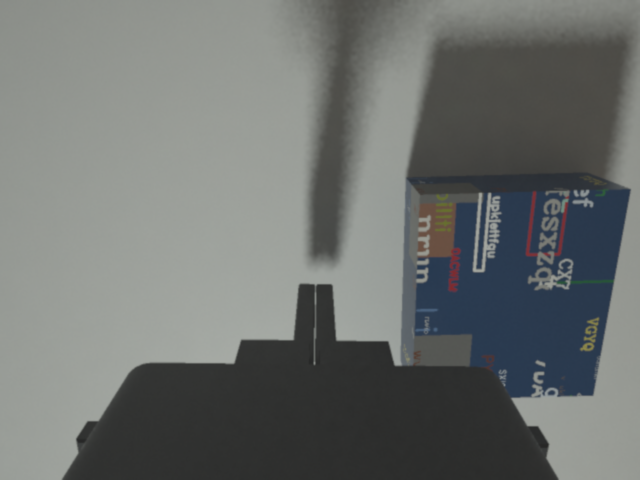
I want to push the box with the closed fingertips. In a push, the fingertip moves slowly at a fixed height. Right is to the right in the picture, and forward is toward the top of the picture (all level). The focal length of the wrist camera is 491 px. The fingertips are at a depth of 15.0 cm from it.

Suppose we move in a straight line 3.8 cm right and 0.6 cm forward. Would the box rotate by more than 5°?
No.

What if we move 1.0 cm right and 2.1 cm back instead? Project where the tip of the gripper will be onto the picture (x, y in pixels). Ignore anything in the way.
(346, 375)
